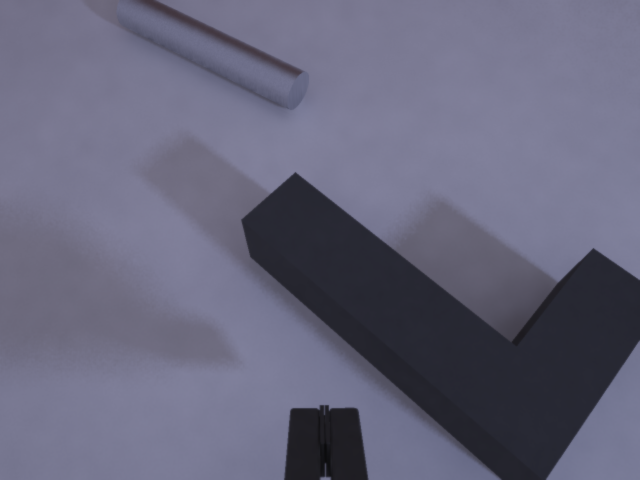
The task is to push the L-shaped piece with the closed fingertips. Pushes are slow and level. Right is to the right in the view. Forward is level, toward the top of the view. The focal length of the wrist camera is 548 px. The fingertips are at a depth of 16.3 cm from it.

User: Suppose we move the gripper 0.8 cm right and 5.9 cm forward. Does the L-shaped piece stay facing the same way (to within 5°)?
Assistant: No.

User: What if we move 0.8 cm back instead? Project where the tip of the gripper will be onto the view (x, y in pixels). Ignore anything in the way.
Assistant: (325, 450)
